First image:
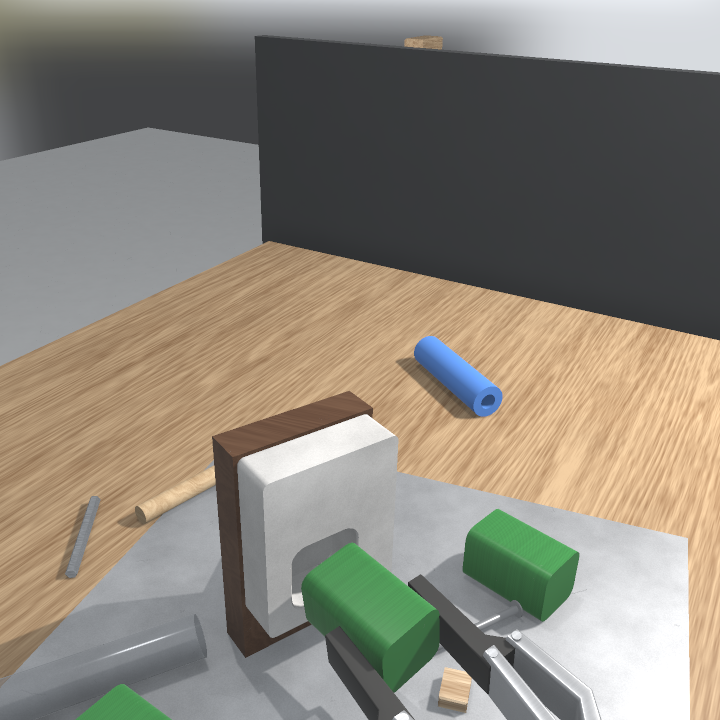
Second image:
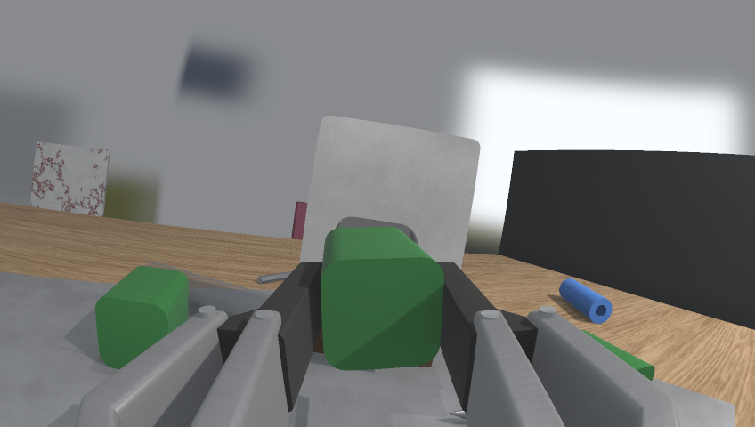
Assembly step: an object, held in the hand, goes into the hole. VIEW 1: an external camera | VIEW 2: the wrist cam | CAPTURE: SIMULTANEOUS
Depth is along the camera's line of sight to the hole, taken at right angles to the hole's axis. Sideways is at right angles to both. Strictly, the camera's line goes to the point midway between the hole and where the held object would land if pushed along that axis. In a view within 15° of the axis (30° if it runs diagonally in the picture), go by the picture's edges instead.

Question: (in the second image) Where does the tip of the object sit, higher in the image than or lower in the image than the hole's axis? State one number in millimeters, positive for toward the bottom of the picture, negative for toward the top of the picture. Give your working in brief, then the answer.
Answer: Tip at (365, 267), hole at (371, 262)
Gap along the axis ≈ 9.6 mm
Pushed straight in, it lands at (366, 263)
Its miss has a component of 0.3 px toward the bottom of the picture
Scale that way ≈ 1.96 px/mm
Offset = 0.3 / 1.96 = 0.2 mm
Final answer: +0.2
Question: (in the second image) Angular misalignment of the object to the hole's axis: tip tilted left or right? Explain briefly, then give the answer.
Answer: Tip at (365, 267)
50 mm back along its center line: (379, 306)
If it were straight, that would be at (362, 298)
The difference has a component of 16.8 px right
At about 2.99 px/mm, that's 16.8 / 2.99 = 5.6 mm
Its rear end leans asin(5.6 / 50) = 6° that way, so its tip points left
Final answer: Left
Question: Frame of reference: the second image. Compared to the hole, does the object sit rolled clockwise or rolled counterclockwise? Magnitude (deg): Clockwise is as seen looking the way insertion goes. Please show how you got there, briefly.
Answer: Across its tip, its midline runs from (325, 267) to (405, 265)
Matched to the hole, that would run from (325, 261) to (404, 271)
So it's rolled about 9° counterclockwise
Final answer: Counterclockwise, 9 degrees
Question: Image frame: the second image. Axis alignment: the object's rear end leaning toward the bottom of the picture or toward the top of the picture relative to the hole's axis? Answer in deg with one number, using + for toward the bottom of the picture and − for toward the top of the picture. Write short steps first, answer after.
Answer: Tip at (365, 267)
50 mm back along its center line: (379, 306)
If it were straight, that would be at (362, 298)
The difference has a component of 8.7 px toward the bottom of the picture
At about 2.82 px/mm, that's 8.7 / 2.82 = 3.1 mm
Its rear end leans asin(3.1 / 50) = 4° that way, so its tip points toward the top of the picture
Final answer: +4
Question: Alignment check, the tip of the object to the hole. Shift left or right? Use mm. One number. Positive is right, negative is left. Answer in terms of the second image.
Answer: +2.4
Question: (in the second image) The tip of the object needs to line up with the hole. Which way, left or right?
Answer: Right
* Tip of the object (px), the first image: (331, 582)
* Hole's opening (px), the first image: (325, 569)
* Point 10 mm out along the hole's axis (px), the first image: (336, 580)
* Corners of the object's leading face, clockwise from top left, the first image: (299, 579), (356, 537), (360, 584), (307, 626)
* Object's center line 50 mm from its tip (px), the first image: (398, 640)
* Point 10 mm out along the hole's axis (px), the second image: (370, 266)
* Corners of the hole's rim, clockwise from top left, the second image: (336, 215), (418, 228), (404, 307), (324, 295)
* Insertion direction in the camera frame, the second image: [-0.01, -0.06, 1.00]
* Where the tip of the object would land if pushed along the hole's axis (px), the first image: (321, 571)
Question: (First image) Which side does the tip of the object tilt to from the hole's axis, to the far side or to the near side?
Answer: Near side
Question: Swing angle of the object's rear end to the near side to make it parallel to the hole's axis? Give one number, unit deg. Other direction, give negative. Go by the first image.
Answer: +6
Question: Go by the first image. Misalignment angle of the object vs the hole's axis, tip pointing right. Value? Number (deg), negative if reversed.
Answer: -5
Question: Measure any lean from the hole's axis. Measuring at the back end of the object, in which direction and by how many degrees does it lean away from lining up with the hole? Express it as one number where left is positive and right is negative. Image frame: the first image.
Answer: -5°
